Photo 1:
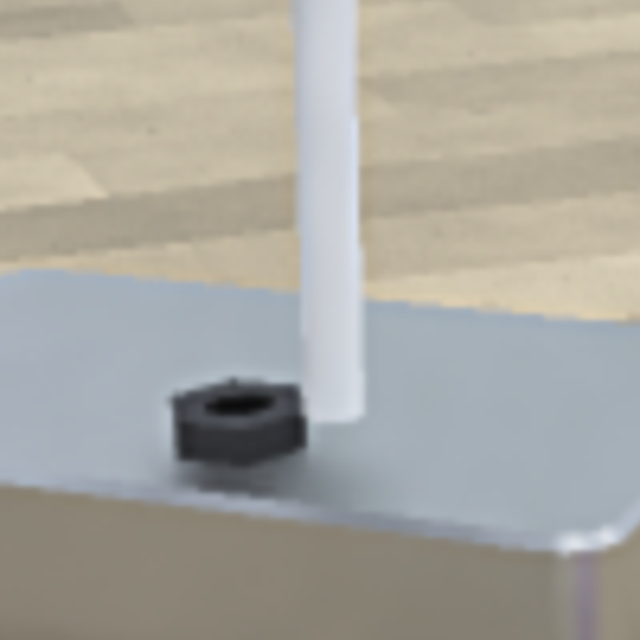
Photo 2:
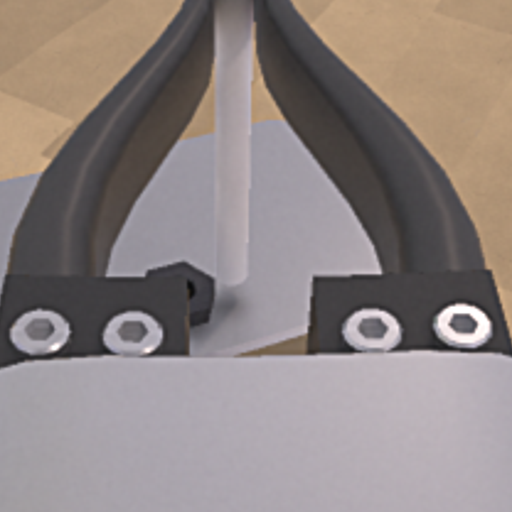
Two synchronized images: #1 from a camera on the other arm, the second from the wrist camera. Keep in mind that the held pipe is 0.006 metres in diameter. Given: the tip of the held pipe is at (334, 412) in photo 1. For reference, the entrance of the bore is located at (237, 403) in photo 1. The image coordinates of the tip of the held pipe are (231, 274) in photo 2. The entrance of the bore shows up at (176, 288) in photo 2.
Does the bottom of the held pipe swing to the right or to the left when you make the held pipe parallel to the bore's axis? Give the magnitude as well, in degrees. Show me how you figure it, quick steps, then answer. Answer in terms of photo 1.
Bottom at (334, 412)
30 mm back along its center line: (326, 124)
If it were straight, that would be at (320, 125)
The difference has a component of 5.5 px to the right
At about 10.18 px/mm, that's 5.5 / 10.18 = 0.5 mm
Its top leans asin(0.5 / 30) = 1° that way, so its bottom points to the left
Final answer: Right, 1 degree
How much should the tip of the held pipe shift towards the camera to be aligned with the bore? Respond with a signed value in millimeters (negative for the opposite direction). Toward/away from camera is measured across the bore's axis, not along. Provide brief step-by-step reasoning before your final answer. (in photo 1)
Photo 1: bottom at (334, 412), bore at (237, 403)
Photo 2: bottom at (231, 274), bore at (176, 288)
Let g be the gap along the axis, d the offset away from photo 1's camera, and s the offset to the right in photo 1
s ≈ 9.8 mm
In photo 1 it looks -1.6 mm out along the axis: 0.94 g + 0.34 d - 0.01 s = -1.6
In photo 2 it looks 10.6 mm across the axis (right is positive): -0.69 d + 0.72 s = 10.6
Solving: g = 0.3 mm, d = -5.1 mm
Final answer: -5.1
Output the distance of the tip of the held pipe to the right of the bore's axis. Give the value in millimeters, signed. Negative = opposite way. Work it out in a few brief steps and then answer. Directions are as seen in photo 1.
Bottom at (334, 412), bore at (237, 403)
Gap along the axis ≈ 0.2 mm
Pushed straight in, it lands at (334, 414)
Its miss has a component of 96.1 px to the right
Scale that way ≈ 9.82 px/mm
Offset = 96.1 / 9.82 = 9.8 mm
Final answer: 9.8
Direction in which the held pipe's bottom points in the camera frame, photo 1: [0.02, 0.96, 0.28]
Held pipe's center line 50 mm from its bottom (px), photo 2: (233, 56)
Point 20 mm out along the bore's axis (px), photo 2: (173, 212)
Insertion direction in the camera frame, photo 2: [-0.02, 0.86, 0.50]
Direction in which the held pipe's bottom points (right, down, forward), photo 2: [-0.02, 0.88, 0.48]
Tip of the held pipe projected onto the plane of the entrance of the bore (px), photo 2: (231, 275)
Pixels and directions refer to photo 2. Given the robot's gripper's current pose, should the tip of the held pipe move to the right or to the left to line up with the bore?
Left
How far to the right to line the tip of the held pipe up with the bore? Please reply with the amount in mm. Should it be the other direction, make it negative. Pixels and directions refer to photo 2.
-10.4
